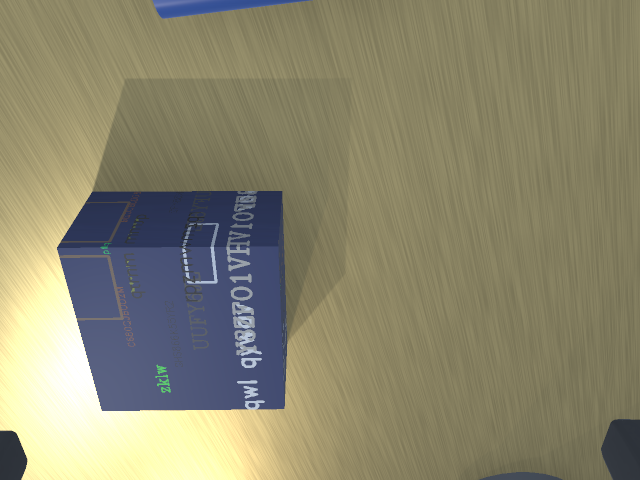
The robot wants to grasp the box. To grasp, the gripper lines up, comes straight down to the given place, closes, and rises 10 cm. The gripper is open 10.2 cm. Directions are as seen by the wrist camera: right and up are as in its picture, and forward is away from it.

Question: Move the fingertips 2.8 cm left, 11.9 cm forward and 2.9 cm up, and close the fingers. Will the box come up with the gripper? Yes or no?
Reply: No

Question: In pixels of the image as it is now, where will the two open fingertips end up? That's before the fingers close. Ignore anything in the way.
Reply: [104, 258] and [379, 253]
